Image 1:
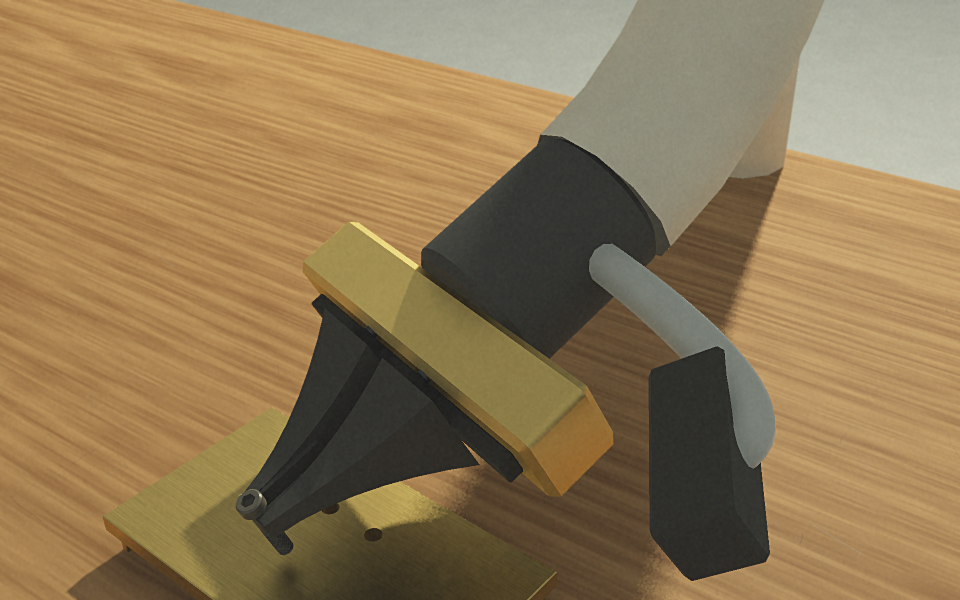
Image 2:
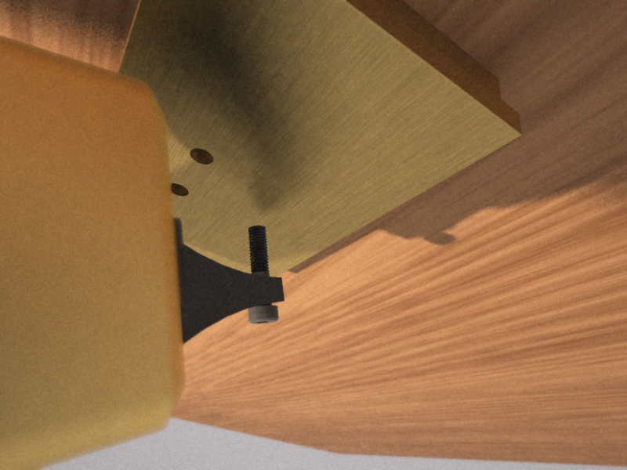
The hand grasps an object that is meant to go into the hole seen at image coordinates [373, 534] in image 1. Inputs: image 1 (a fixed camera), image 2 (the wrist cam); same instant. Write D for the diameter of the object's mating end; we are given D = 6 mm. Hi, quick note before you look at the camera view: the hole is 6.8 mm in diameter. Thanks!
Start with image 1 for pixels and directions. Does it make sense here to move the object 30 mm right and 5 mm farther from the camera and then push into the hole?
No. Tilt the object's rear end 18° right and 10° farther from the camera, pivoting on its tip. Then make that move, and slide it straight in.
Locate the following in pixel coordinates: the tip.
[285, 548]
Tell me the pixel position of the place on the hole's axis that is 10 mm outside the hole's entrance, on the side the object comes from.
[371, 513]
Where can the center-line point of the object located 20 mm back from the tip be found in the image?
[261, 517]
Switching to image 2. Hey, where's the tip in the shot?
[256, 227]
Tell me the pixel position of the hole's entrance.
[201, 156]
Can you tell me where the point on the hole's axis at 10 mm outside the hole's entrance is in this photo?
[191, 184]
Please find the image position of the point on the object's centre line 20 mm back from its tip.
[261, 288]
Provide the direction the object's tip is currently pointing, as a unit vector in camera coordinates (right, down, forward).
[-0.11, -0.95, 0.29]
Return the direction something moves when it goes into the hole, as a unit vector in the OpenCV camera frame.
[0.15, -0.85, 0.51]
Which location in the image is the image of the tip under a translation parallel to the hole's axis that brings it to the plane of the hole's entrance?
[260, 215]
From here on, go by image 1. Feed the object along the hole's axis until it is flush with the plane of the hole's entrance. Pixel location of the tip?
[287, 557]
